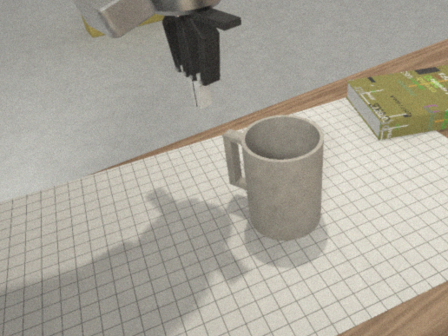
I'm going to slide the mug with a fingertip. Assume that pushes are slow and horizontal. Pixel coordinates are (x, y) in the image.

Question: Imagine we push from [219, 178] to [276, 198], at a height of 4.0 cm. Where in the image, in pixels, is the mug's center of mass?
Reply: [278, 180]

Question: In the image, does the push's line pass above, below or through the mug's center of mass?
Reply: Below it

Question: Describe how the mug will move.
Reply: It slides, and turns counterclockwise by about 25° (seen from above).
